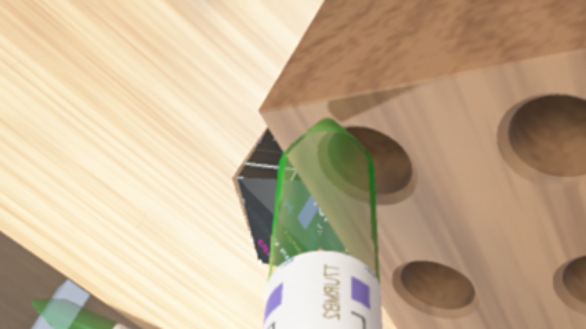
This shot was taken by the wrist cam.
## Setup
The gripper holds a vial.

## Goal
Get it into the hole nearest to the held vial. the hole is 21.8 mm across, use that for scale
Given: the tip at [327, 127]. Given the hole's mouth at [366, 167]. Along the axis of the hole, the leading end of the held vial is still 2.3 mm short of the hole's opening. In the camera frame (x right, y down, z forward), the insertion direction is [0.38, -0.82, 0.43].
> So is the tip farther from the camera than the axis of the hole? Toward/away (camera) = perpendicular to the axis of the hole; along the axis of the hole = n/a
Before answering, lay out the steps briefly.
Tip at [327, 127], hole at [366, 167]
Gap along the axis ≈ 2.3 mm
Pushed straight in, it lands at [330, 121]
Its miss has a component of 23.8 px closer to the camera
Scale that way ≈ 2.91 px/mm
Offset = 23.8 / 2.91 = 8.2 mm
Answer: No
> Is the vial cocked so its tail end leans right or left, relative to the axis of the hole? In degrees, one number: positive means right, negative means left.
15
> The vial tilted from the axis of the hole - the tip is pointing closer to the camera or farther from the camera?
Farther
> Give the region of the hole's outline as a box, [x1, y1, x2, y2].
[324, 131, 409, 199]
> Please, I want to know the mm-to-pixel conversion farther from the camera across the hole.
2.8
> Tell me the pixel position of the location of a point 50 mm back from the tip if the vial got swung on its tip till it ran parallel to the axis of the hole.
[236, 297]
